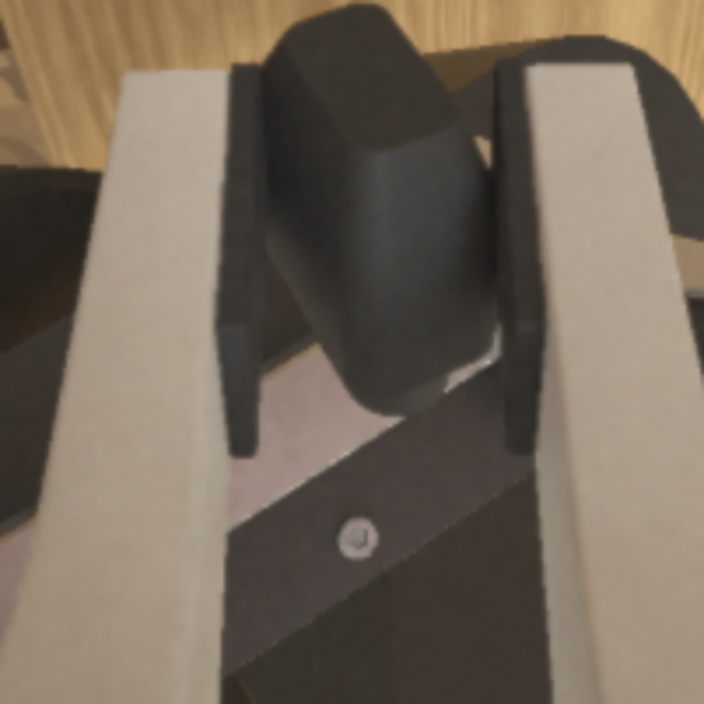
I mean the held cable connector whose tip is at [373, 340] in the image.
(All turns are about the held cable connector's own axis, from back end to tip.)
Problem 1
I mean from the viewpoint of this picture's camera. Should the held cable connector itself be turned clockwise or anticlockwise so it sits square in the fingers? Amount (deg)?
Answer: clockwise, 26 degrees
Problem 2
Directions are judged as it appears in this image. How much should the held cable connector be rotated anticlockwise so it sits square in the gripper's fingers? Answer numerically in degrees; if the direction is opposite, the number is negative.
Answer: -26
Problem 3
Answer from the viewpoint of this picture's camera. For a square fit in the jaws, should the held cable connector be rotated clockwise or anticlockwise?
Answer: clockwise
